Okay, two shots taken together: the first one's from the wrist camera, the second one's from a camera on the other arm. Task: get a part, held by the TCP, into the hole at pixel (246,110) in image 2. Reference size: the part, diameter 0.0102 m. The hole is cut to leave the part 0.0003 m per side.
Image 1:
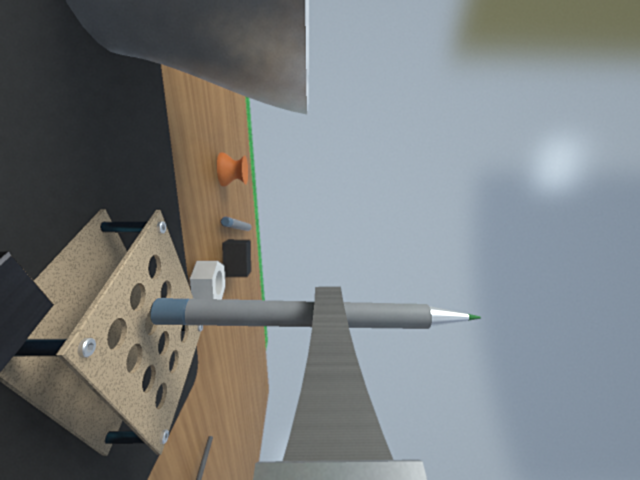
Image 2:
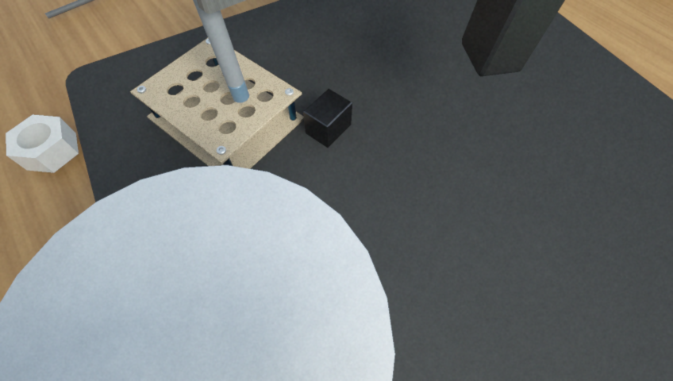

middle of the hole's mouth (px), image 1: (138, 296)
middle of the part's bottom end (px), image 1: (154, 311)
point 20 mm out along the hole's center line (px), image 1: (190, 297)
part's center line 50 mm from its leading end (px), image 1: (283, 313)
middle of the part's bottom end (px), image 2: (241, 97)
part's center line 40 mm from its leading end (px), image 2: (220, 41)
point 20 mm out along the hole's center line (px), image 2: (239, 87)
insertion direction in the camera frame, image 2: [0.01, 0.47, 0.88]
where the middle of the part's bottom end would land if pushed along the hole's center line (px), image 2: (243, 104)
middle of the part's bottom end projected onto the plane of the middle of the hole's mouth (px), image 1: (140, 311)
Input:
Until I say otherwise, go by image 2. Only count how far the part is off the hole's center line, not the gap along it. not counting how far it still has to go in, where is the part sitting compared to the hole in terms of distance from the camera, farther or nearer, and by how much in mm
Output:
farther, 6.0 mm
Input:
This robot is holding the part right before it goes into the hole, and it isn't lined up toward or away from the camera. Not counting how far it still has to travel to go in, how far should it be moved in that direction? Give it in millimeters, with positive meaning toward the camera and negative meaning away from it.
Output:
+6.0 mm
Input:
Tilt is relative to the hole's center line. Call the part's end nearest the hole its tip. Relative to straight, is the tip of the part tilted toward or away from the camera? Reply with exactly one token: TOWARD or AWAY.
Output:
TOWARD
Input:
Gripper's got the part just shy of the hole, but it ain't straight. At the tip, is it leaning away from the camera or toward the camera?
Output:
Toward
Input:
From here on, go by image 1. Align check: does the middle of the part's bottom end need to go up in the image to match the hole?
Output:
yes
